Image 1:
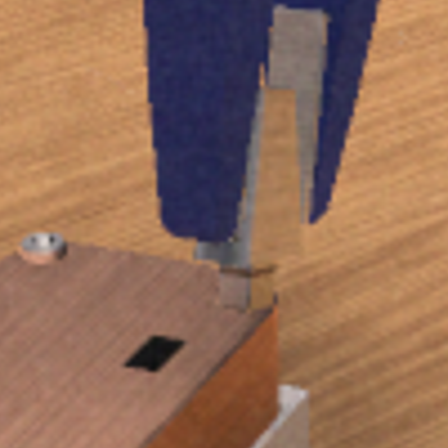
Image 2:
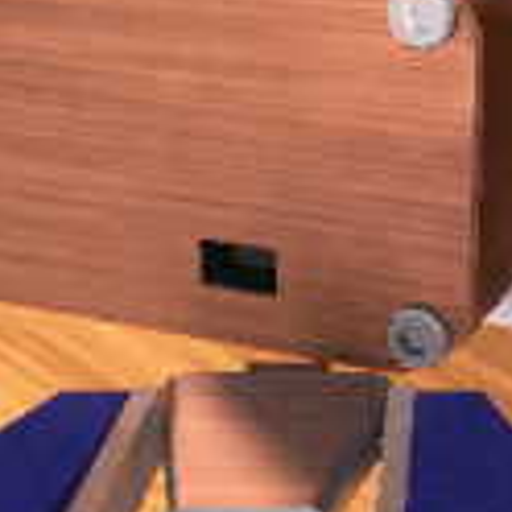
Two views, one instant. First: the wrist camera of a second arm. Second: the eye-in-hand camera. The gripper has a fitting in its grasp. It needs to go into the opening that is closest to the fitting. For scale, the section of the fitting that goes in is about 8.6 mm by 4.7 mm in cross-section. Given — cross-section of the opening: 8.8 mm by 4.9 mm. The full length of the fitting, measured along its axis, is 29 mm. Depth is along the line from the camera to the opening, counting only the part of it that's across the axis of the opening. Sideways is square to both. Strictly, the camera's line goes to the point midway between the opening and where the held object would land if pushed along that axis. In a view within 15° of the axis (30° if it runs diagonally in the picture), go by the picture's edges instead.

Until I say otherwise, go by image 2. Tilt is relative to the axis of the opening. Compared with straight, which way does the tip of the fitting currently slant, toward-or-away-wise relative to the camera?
Away from the camera

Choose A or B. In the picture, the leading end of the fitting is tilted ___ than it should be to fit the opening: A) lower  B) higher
B

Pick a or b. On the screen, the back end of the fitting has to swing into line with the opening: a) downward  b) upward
b

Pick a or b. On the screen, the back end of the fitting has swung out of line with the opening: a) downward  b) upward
a

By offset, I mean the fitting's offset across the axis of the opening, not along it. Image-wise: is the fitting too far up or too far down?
Too far down
